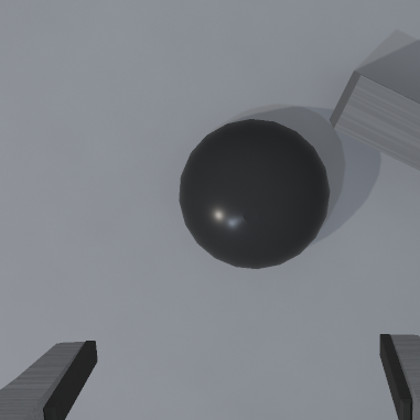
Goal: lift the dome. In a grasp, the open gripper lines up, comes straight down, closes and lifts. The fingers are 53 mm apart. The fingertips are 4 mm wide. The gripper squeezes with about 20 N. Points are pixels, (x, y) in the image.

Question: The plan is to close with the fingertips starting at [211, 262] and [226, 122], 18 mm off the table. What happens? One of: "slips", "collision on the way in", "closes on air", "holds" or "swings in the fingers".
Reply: slips
